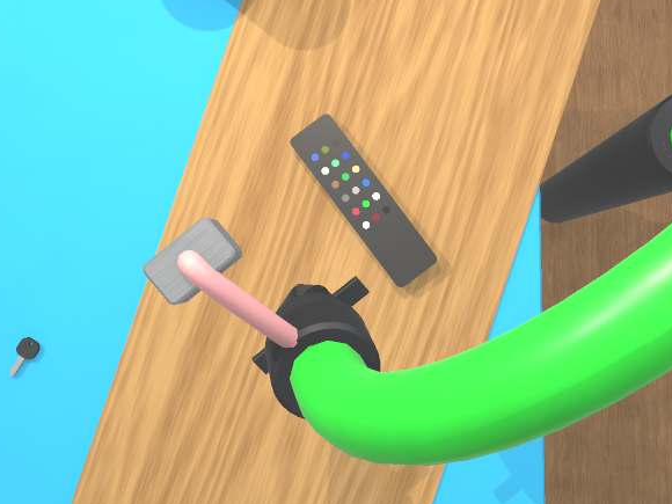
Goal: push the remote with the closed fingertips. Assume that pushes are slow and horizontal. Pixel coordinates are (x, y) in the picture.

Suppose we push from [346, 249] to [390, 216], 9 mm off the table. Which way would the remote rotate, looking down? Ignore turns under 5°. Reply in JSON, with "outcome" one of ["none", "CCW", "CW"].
{"outcome": "CCW"}
